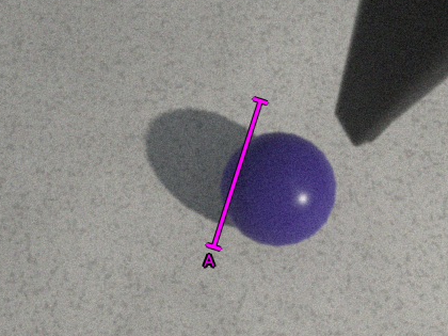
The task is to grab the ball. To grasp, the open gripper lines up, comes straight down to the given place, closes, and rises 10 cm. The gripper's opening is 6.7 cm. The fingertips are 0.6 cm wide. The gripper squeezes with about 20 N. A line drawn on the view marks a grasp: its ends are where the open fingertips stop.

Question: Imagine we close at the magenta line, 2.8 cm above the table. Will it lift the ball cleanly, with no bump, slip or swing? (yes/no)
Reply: no
